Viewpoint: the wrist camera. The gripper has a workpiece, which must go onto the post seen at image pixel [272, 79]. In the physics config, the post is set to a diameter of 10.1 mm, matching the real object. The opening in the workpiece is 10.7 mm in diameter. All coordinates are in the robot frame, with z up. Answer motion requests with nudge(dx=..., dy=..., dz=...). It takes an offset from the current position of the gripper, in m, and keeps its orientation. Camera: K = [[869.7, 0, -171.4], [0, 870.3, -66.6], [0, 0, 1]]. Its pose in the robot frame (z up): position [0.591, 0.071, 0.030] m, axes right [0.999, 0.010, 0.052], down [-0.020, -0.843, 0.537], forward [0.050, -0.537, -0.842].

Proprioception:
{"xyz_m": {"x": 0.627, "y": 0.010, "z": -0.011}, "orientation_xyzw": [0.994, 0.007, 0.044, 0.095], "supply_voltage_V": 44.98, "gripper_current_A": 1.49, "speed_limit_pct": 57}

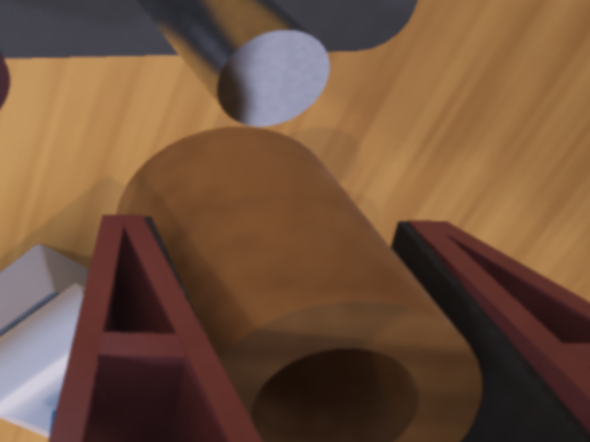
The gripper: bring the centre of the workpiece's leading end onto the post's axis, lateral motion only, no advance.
nudge(dx=0.006, dy=0.010, dz=-0.001)
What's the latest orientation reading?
[0.994, 0.007, 0.044, 0.095]
